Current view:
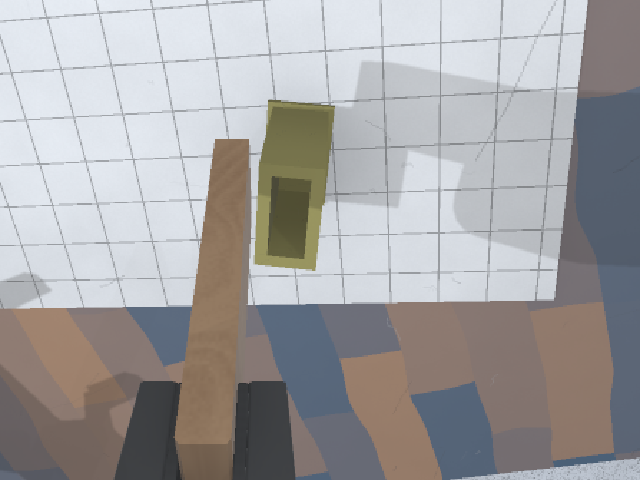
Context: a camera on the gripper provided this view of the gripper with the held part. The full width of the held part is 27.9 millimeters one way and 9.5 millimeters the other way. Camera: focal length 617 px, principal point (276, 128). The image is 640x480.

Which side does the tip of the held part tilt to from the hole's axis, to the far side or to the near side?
near side
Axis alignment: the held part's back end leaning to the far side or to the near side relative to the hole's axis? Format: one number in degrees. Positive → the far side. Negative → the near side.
8
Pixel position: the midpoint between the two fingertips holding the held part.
(215, 400)
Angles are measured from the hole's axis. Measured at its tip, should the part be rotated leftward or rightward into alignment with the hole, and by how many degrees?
Rightward, 7°
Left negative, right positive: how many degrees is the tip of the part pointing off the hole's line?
-7°
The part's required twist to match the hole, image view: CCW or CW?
CW
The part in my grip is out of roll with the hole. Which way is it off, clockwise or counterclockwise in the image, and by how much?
Counterclockwise, by 3°.
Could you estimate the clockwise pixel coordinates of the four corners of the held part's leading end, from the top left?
(218, 139), (246, 139), (249, 209), (222, 209)
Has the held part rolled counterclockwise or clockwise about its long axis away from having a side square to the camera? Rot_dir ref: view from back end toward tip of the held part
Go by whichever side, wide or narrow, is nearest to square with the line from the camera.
counterclockwise
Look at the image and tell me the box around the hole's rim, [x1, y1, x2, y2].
[267, 176, 311, 259]
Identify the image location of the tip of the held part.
(234, 175)
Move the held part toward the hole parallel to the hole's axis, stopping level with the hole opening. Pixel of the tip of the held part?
(241, 153)
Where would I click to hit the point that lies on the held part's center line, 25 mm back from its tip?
(228, 238)
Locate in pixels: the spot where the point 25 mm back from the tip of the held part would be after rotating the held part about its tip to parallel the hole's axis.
(218, 225)
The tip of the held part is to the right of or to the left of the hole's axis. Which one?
left
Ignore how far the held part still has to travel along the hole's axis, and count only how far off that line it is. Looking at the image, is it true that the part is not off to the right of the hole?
Yes
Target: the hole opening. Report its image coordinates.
(288, 219)
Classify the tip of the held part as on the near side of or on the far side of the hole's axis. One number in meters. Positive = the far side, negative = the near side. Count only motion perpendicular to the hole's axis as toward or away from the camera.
-0.0201
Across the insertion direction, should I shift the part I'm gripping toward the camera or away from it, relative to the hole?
I should shift it away from the camera.
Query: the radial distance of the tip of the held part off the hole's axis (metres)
0.0277
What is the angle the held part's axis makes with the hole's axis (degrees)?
11
